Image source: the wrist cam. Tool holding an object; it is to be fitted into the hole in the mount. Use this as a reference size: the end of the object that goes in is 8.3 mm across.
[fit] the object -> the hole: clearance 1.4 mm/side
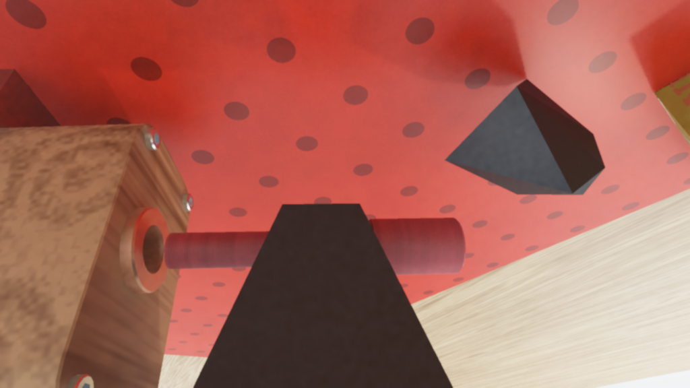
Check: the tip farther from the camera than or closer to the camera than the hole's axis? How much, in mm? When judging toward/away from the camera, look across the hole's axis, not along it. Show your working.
Tip at [171, 250], hole at [154, 249]
Gap along the axis ≈ 3.4 mm
Pushed straight in, it lands at [156, 251]
Its miss has a component of 2.1 px farther from the camera
Scale that way ≈ 1.91 px/mm
Offset = 2.1 / 1.91 = 1.1 mm
=> 1.1 mm farther
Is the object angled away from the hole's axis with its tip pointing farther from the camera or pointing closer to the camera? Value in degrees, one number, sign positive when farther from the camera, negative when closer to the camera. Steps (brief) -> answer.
Tip at [171, 250]
50 mm back along its center line: [386, 246]
If it were straight, that would be at [386, 239]
The difference has a component of 0.2 px closer to the camera
At about 0.73 px/mm, that's 0.2 / 0.73 = 0.3 mm
Its tail end leans asin(0.3 / 50) = 0° that way
=> 0
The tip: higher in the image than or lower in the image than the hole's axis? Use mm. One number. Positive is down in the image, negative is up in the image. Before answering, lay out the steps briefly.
Tip at [171, 250], hole at [154, 249]
Gap along the axis ≈ 3.4 mm
Pushed straight in, it lands at [156, 251]
Its miss has a component of 2.6 px down in the image
Scale that way ≈ 4.42 px/mm
Offset = 2.6 / 4.42 = 0.6 mm
=> 0.6
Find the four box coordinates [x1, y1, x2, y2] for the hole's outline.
[142, 225, 164, 273]
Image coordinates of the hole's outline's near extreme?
[142, 249]
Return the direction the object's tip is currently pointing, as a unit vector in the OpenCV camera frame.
[-1.00, 0.01, -0.06]
